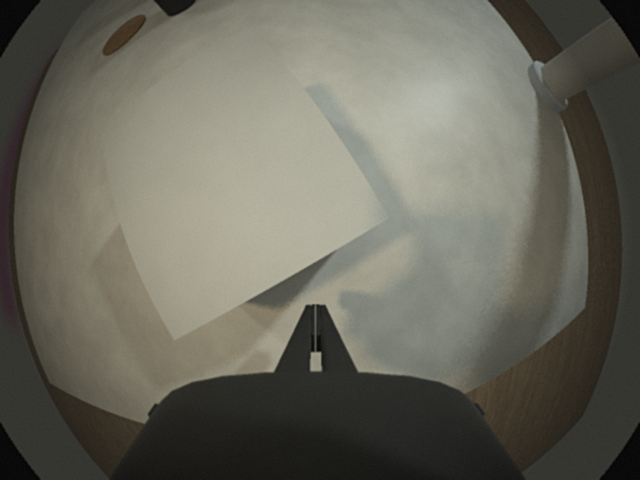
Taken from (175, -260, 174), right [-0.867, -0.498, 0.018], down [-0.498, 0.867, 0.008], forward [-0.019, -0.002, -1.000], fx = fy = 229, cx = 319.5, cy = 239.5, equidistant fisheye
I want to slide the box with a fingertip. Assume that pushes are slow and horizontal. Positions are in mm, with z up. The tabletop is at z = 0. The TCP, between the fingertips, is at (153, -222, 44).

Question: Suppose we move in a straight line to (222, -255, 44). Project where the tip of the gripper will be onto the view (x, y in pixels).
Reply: (243, 205)

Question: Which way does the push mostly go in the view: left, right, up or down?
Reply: up

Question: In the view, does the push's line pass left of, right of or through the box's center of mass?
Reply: Through it

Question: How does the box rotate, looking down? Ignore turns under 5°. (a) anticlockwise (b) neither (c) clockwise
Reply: b
